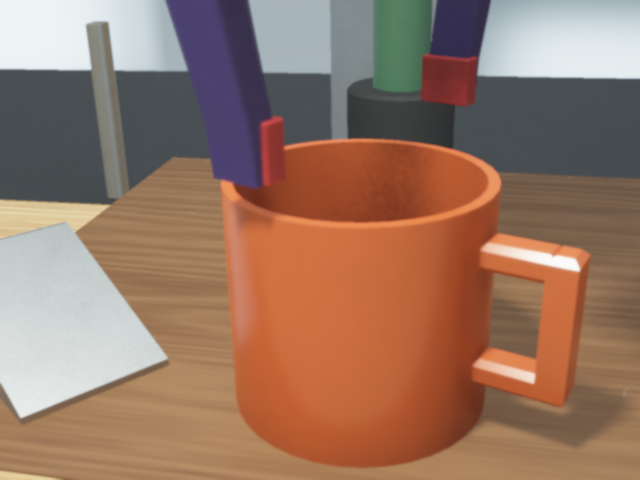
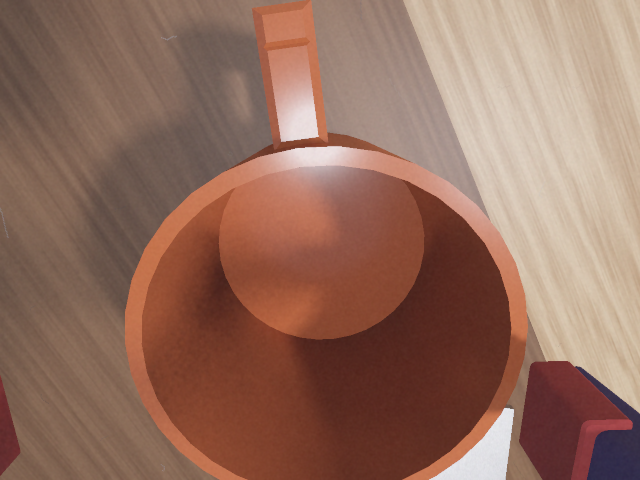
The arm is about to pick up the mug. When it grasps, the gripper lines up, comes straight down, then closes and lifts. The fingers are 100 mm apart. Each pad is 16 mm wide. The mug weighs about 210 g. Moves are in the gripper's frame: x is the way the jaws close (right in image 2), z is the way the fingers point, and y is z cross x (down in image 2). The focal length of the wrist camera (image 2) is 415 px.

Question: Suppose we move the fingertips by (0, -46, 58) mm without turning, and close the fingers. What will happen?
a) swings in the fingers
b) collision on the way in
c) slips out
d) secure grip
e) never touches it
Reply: d
